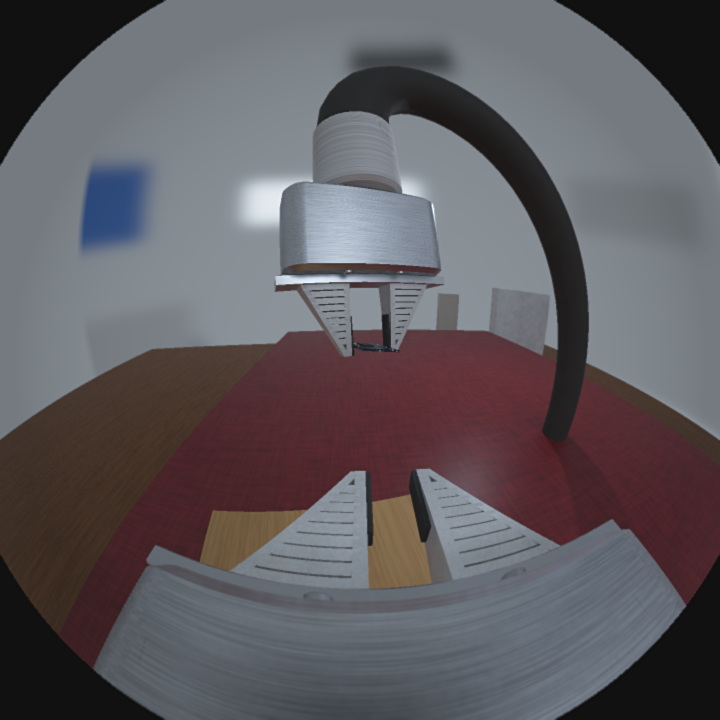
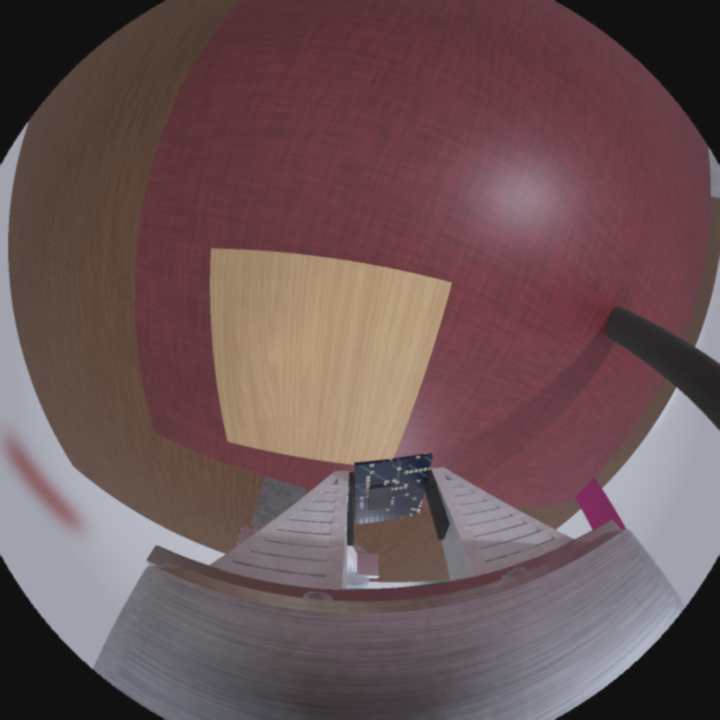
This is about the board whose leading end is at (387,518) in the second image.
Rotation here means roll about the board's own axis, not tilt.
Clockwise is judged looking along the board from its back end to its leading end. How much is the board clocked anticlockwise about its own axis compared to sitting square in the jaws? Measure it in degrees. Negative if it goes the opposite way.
+8

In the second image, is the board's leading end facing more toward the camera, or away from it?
Away

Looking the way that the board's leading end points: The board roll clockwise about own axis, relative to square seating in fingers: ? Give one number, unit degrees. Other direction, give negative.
-8
